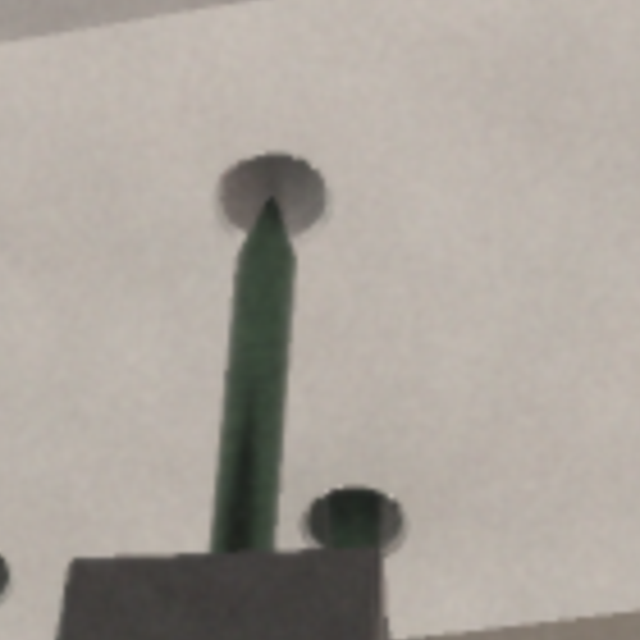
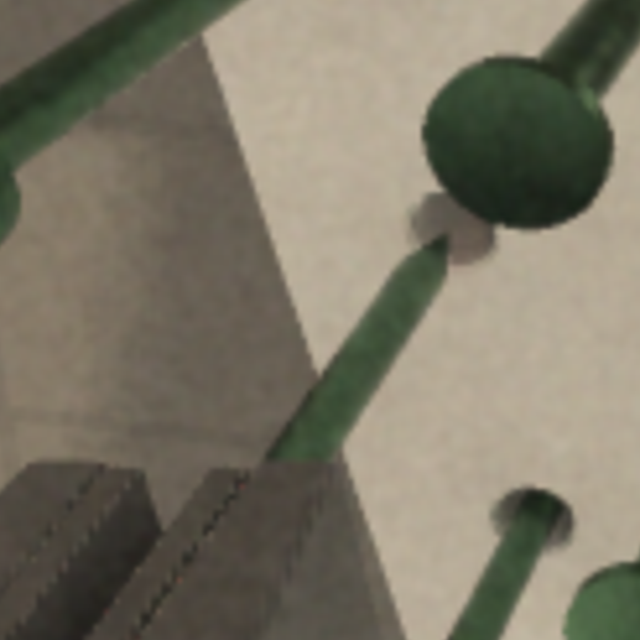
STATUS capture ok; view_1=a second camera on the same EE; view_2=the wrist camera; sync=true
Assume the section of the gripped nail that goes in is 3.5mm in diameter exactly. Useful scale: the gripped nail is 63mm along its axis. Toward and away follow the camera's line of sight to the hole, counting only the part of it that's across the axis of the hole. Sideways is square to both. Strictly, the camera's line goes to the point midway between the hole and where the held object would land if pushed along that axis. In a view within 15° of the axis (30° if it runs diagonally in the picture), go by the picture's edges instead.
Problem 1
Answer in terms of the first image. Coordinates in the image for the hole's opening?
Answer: (273, 202)
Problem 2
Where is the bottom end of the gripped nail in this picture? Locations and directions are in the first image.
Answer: (271, 200)
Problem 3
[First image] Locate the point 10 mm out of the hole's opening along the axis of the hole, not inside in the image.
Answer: (268, 319)
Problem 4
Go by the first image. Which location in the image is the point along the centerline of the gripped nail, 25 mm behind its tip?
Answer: (244, 523)
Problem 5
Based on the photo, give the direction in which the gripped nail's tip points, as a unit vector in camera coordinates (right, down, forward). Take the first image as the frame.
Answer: [0.08, -0.81, 0.58]
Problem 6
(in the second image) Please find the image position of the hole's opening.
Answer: (451, 233)
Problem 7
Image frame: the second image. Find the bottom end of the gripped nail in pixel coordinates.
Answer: (447, 235)
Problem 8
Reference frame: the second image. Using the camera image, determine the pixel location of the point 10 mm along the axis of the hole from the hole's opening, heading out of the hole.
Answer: (392, 308)
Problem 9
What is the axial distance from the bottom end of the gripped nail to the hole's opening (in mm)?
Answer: 0.2 mm
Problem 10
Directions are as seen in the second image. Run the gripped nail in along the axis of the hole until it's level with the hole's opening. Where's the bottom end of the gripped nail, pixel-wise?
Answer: (448, 233)
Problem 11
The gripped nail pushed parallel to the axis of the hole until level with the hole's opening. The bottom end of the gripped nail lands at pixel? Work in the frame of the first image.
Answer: (271, 198)
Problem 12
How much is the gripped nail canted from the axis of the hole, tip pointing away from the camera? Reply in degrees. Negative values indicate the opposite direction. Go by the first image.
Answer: -2.1
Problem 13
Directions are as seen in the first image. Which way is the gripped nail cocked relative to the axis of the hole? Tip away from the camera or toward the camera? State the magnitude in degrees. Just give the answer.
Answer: Toward, 2.1 degrees
